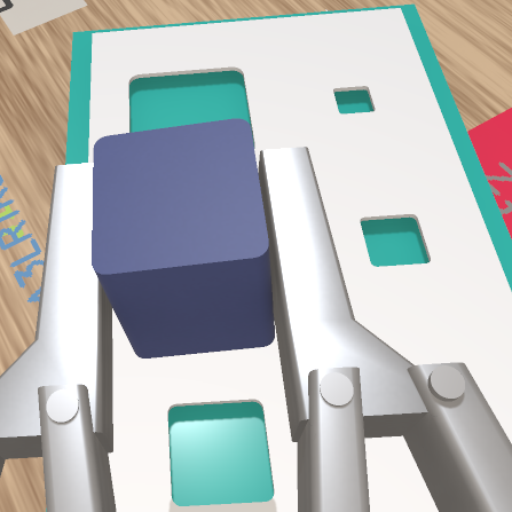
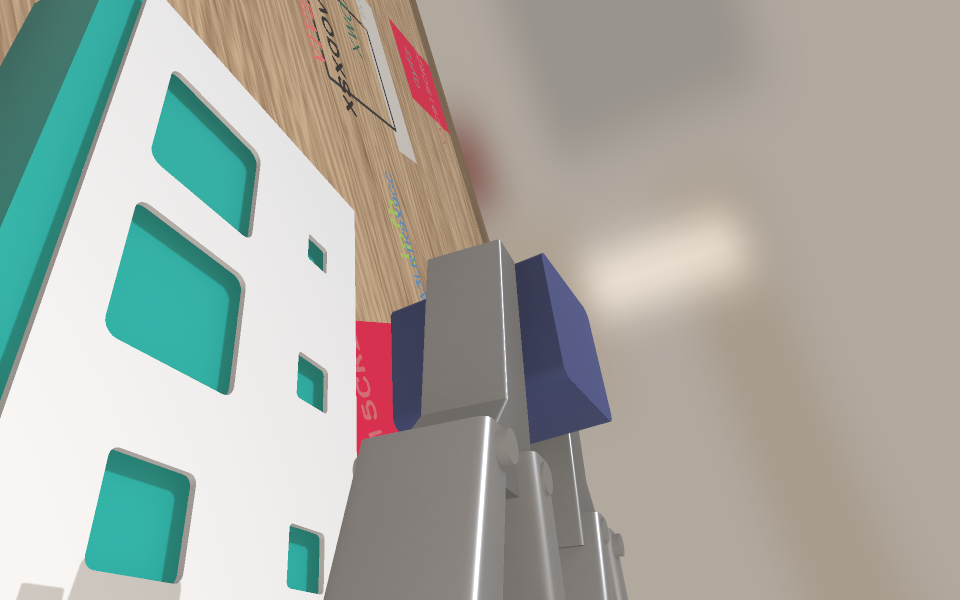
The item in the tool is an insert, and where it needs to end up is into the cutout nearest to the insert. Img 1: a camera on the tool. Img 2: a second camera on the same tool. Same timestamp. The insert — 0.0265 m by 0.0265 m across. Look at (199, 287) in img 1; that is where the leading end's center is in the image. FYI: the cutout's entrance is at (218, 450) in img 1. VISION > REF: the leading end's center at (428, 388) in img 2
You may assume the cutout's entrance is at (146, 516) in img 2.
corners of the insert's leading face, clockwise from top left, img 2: (390, 307), (454, 358), (463, 466), (393, 428)
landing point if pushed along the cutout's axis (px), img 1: (206, 418)
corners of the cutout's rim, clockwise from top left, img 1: (167, 404), (262, 398), (275, 501), (172, 506)
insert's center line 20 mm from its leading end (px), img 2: (514, 359)
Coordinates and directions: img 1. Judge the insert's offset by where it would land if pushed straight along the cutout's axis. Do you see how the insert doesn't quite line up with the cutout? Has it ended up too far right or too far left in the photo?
It's ended up too far left.
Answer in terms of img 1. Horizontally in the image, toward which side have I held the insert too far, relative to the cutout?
The left.
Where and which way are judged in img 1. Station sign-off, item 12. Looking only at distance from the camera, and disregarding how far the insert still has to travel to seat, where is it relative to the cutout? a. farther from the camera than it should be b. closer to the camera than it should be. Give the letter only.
a
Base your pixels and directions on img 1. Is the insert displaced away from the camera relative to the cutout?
Yes
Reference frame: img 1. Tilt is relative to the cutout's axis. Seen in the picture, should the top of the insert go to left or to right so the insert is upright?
right
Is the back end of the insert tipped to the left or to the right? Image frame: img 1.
left
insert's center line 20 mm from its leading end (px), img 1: (185, 235)
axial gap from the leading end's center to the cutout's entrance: 76.1 mm
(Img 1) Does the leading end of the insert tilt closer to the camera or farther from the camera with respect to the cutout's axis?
farther
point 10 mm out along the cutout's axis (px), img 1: (218, 439)
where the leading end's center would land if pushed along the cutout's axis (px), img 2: (144, 476)
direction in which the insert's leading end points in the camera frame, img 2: [-0.88, 0.33, 0.33]
